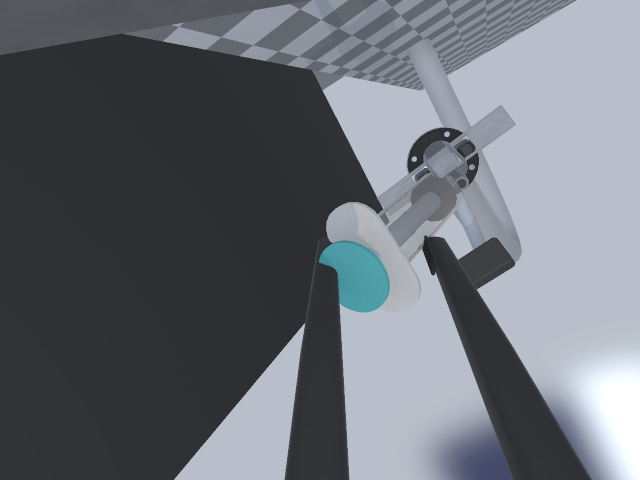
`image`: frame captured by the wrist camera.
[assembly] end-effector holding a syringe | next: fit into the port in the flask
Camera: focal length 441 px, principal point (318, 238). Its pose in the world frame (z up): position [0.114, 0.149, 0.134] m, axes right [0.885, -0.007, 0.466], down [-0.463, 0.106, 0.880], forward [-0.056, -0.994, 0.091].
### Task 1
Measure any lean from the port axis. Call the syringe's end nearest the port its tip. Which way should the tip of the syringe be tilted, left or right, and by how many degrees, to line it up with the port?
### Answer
Left, 33 degrees

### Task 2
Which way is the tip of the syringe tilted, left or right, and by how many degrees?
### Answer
Right, 33 degrees

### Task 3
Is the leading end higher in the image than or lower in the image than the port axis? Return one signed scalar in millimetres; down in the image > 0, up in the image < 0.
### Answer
-2.6

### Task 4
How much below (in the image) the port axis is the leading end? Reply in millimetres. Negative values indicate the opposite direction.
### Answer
-2.6

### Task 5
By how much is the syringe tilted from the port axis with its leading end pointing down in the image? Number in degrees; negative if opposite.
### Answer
-2

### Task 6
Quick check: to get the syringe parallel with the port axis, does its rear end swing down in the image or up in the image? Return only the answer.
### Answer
Up

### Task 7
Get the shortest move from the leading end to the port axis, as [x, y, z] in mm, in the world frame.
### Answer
[4.0, -1.0, 4.9]

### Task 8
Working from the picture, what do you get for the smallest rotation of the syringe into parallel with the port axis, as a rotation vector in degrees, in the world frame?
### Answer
[13, 12, -28]

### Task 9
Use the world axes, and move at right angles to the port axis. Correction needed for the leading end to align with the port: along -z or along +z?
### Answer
+z

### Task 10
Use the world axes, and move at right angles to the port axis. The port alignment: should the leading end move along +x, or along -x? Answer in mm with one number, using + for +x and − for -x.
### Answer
4.0

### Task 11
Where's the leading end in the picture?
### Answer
(452, 180)

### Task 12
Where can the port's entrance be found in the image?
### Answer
(461, 183)

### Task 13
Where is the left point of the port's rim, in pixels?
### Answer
(456, 183)

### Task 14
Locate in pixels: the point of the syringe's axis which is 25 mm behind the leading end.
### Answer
(435, 196)

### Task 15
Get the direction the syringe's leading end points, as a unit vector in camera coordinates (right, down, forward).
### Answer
[0.55, -0.41, 0.73]

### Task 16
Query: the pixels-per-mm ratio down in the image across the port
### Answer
1.8

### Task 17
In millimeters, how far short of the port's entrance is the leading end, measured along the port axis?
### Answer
2.4 mm

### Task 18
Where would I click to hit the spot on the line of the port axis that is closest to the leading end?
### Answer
(462, 185)

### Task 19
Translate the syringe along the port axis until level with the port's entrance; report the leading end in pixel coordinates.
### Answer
(451, 179)

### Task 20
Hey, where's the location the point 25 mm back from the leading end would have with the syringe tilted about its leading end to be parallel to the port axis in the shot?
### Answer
(465, 198)
